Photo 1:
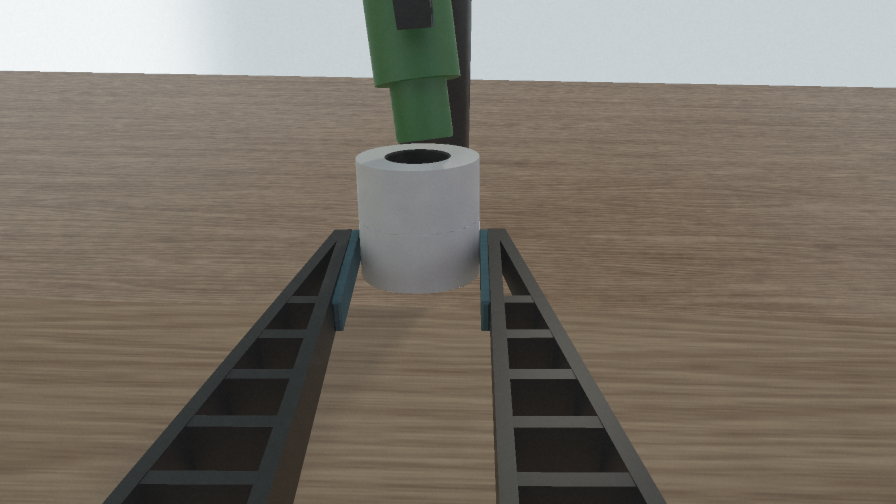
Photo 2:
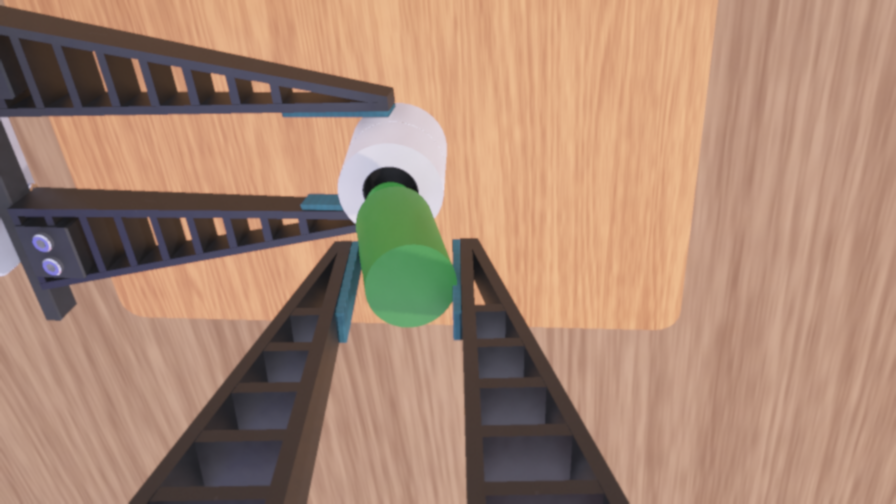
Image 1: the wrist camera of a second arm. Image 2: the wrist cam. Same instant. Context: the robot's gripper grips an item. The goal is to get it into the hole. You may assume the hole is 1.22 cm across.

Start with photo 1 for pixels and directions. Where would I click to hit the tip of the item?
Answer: [425, 139]
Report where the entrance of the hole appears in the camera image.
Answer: [417, 156]
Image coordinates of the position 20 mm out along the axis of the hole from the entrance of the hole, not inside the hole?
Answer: [414, 50]
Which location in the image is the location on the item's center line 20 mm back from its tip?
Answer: [411, 33]
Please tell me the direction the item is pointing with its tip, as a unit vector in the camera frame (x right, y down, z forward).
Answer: [0.13, 0.98, 0.14]
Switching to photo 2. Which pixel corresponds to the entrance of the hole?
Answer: [390, 192]
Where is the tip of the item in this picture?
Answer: [389, 204]
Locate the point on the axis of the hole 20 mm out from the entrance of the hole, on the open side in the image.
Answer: [381, 237]
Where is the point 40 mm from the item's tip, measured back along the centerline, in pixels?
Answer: [410, 284]
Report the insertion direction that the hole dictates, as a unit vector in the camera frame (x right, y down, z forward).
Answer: [0.03, -0.53, 0.84]
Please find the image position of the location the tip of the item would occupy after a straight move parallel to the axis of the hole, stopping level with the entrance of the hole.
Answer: [391, 198]
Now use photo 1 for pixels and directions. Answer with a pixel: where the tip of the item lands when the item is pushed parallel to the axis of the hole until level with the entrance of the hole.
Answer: [425, 156]
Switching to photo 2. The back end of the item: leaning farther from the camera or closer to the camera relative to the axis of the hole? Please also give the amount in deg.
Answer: closer, 10°
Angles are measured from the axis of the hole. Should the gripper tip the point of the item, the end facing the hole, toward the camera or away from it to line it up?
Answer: Toward the camera
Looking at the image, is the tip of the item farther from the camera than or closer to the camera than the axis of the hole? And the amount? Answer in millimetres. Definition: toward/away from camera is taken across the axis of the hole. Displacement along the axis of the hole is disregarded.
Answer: farther, 1.5 mm
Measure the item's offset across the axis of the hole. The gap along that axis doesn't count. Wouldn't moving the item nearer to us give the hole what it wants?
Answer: Yes
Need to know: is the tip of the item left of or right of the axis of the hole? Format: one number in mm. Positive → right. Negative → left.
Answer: 0.4
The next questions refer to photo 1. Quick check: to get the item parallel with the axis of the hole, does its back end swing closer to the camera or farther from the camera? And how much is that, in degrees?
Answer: closer, 12°
